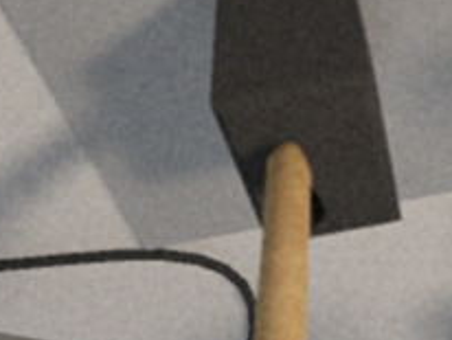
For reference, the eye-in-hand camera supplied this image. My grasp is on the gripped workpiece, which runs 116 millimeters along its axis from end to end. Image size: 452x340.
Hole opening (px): (301, 209)
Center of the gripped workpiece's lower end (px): (289, 154)
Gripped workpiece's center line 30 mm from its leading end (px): (283, 274)
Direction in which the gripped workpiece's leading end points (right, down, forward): [0.01, -0.64, 0.77]
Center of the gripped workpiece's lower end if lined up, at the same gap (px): (301, 211)
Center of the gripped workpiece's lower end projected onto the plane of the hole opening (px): (289, 152)

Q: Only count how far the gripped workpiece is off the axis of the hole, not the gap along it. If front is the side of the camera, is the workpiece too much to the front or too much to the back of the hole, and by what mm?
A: Too much to the front, 18.5 mm.

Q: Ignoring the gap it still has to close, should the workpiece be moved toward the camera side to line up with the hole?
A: No

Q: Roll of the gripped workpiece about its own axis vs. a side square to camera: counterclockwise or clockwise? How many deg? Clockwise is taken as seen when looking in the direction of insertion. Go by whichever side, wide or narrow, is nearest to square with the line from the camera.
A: Counterclockwise, 17.8°

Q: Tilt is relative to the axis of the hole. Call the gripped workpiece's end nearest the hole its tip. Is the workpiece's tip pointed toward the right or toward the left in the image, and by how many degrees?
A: Toward the right, 4.1°
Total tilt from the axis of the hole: 4.1°
